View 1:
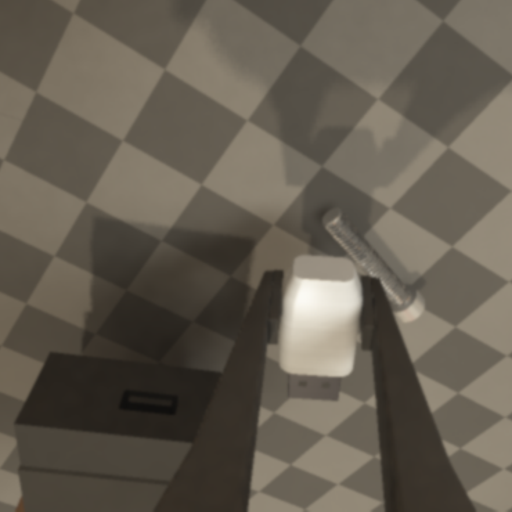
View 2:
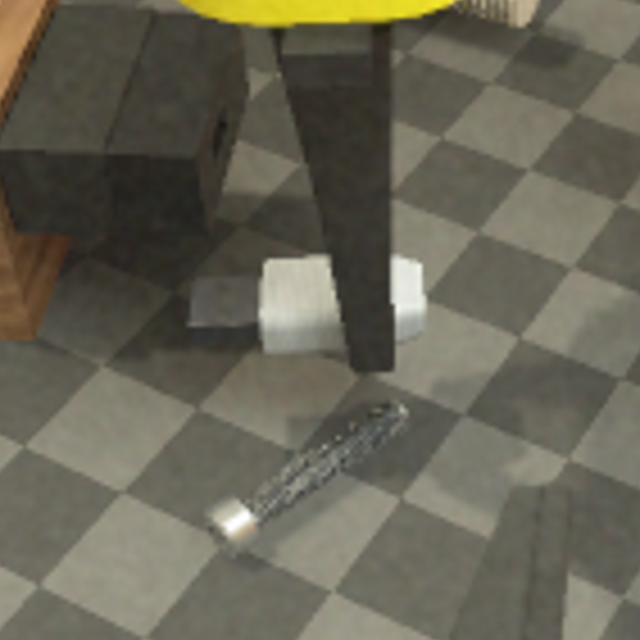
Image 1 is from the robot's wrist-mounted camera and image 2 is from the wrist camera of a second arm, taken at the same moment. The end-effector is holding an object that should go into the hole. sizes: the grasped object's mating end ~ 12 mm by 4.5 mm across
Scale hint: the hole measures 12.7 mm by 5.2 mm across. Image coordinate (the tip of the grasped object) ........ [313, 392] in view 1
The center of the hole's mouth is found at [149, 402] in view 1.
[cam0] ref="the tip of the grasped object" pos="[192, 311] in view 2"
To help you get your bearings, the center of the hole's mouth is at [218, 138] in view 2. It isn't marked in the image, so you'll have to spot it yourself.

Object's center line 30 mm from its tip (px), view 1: [321, 300]
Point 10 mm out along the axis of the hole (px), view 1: [150, 373]
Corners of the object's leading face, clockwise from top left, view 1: [288, 382], [337, 385], [338, 402], [287, 398]
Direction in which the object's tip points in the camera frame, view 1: [-0.04, 0.85, 0.52]
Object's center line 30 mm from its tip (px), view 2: [371, 301]
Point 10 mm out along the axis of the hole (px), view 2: [273, 140]
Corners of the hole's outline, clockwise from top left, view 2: [223, 105], [226, 126], [213, 172], [209, 150]
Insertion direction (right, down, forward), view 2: [-1.00, -0.04, 0.00]
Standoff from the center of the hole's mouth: 2.1 mm
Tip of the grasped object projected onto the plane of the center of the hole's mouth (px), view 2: [179, 310]
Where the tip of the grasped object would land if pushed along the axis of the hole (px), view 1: [311, 397]
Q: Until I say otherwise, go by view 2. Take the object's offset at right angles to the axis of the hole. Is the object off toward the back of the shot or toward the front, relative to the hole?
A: Toward the front
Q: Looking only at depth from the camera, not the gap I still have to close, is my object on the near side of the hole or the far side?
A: It's on the near side.
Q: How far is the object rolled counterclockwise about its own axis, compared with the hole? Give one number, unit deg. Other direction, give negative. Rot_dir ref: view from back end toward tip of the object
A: -2
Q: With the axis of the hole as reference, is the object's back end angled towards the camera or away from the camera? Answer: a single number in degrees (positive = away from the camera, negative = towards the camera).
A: +5
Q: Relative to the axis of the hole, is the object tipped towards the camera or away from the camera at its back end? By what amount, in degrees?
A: Away, 5°
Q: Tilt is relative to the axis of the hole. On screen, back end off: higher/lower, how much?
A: Higher, 5°
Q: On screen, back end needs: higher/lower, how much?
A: Lower, 5°
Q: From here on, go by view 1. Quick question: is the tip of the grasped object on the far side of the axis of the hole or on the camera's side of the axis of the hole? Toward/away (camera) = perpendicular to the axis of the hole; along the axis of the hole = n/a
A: Far side
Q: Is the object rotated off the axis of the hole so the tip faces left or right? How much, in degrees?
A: Right, 7°
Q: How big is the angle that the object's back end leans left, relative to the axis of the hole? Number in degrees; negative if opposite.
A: +7
